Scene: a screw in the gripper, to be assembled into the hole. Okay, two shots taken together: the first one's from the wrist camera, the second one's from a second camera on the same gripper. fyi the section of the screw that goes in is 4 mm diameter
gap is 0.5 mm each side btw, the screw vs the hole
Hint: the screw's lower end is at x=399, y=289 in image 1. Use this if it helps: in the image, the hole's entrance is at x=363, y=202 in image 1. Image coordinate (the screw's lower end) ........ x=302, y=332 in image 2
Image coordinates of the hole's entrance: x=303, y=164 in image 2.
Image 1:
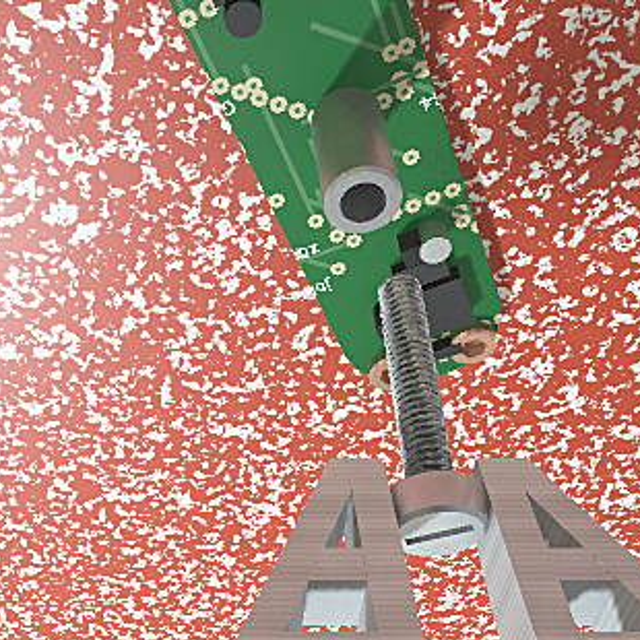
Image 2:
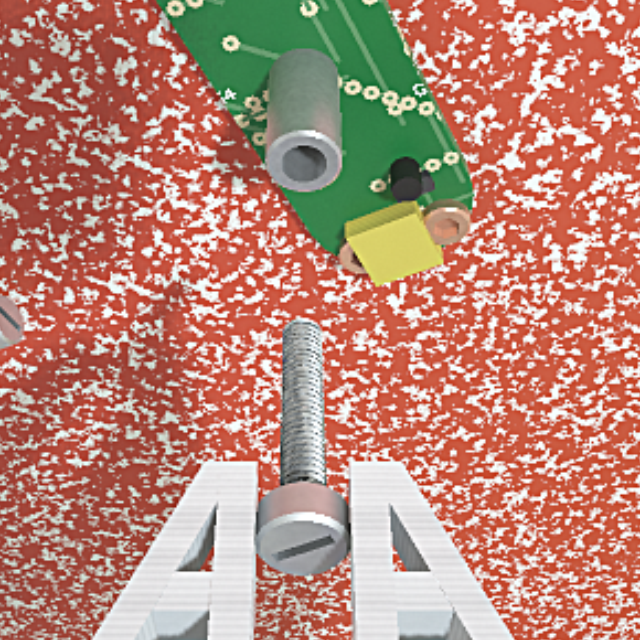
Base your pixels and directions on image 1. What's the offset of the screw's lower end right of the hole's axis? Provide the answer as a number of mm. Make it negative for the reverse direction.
1.7

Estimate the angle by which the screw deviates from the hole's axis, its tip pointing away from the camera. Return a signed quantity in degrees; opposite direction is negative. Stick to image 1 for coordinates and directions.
-6

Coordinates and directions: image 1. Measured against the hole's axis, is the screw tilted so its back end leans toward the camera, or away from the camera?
away

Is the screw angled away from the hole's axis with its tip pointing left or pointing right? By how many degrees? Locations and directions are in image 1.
2° right

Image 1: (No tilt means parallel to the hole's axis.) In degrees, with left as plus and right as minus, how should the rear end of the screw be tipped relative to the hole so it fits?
-2°

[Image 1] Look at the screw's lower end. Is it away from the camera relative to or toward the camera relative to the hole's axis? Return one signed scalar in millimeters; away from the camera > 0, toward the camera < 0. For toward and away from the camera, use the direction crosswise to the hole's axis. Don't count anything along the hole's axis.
-4.5

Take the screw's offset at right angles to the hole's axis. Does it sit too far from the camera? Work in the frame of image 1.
No.

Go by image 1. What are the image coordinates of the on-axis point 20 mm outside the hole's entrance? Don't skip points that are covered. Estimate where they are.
x=387, y=324

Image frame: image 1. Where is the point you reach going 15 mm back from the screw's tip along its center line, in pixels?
x=420, y=420

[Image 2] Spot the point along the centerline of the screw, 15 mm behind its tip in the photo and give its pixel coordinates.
x=302, y=444

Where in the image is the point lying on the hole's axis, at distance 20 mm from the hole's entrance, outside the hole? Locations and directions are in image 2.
x=304, y=292

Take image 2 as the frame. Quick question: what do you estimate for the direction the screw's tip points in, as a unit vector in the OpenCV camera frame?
[0.00, -0.60, 0.80]

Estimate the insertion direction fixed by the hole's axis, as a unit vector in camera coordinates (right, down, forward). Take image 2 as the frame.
[0.00, -0.69, 0.73]

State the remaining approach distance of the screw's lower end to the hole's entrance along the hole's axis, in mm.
20.7 mm

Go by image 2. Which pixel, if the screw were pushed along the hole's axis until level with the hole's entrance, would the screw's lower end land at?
x=302, y=197

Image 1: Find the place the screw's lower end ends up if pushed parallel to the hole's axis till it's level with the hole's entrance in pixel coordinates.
x=371, y=163

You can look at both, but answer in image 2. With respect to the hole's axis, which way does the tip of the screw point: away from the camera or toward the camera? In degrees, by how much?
7° away
